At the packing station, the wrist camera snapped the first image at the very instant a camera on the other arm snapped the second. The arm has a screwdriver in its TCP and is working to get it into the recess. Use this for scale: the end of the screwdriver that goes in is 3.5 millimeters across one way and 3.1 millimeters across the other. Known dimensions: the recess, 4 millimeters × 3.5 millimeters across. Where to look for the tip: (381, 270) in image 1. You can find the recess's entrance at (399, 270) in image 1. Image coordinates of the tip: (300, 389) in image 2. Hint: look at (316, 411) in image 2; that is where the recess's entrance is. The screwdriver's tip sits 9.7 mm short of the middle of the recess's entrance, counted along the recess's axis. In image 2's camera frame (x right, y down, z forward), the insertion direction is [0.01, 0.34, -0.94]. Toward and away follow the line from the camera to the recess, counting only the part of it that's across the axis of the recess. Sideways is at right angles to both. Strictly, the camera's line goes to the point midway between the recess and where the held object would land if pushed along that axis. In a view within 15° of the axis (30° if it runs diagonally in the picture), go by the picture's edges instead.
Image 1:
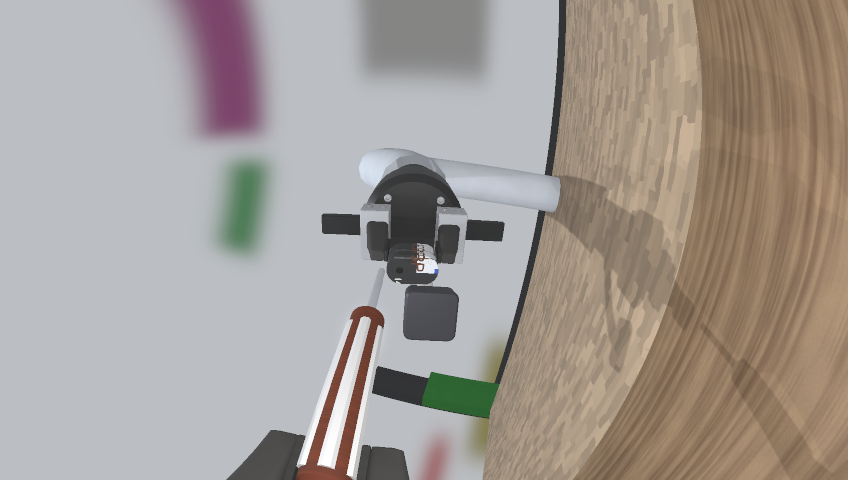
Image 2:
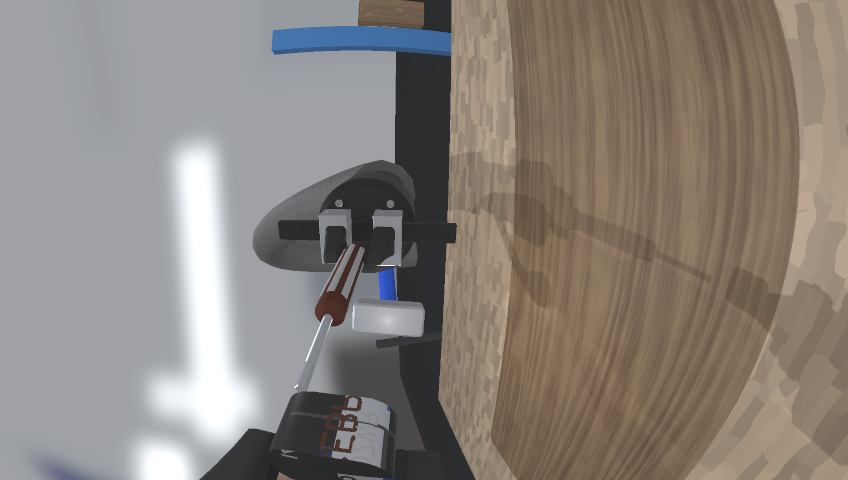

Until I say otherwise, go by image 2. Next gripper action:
Turn the screwdriver 16° anticlockwise, as seen from its back end. Move the screwdriver 5 mm to the right and 7 mm toward the viewer. Then slide it straight in.
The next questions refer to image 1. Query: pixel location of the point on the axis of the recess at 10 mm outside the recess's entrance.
(398, 280)
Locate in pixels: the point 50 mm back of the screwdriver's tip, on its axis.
(361, 341)
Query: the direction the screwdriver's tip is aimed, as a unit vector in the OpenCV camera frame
[0.00, -0.34, 0.94]
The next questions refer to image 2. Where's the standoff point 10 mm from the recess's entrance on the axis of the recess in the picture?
(325, 381)
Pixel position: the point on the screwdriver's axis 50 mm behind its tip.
(336, 298)
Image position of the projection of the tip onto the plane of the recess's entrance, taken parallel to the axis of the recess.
(289, 416)
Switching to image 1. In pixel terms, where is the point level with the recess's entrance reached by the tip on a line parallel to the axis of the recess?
(383, 261)
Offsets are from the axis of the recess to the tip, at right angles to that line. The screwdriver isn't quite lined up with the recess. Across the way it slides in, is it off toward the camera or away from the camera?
toward
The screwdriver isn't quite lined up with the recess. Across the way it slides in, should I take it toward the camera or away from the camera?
away
